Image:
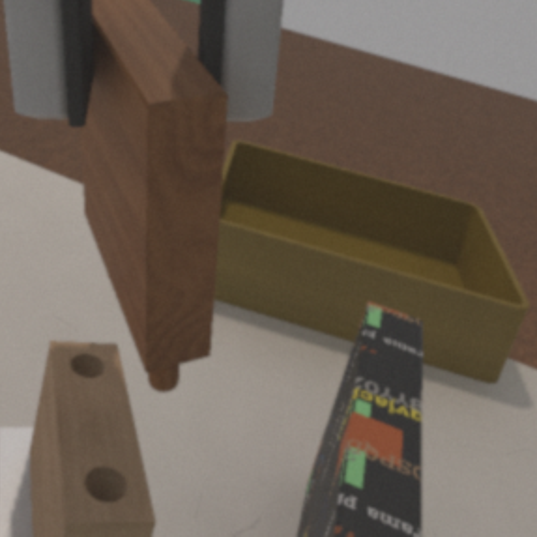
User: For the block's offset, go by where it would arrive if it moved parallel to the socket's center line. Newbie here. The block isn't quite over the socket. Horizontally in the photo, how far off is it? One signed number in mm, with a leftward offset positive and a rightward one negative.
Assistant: -3.7 mm
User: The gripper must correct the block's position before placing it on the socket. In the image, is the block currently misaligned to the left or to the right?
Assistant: To the right
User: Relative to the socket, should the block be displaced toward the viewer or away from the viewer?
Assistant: Toward the viewer
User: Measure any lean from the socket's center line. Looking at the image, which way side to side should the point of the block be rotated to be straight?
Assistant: Left
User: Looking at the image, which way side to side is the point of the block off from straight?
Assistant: Right
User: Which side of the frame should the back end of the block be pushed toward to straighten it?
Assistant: Right
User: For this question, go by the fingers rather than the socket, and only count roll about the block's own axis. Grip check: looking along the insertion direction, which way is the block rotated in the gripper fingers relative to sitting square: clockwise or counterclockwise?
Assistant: Counterclockwise
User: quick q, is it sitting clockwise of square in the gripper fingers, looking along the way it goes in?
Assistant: no
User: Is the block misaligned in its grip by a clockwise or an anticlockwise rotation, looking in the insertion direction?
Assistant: Anticlockwise
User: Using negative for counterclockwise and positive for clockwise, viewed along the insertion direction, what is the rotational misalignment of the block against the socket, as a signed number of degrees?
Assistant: -8.6°
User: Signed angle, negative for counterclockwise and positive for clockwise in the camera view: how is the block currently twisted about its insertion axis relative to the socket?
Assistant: -8.6°
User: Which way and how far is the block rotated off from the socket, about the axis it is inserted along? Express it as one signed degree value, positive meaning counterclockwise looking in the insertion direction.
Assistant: +8.6°
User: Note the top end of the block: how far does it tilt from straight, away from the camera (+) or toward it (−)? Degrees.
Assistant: -13.6°
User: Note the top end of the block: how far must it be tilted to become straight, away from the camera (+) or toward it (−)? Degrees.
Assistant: 13.6°
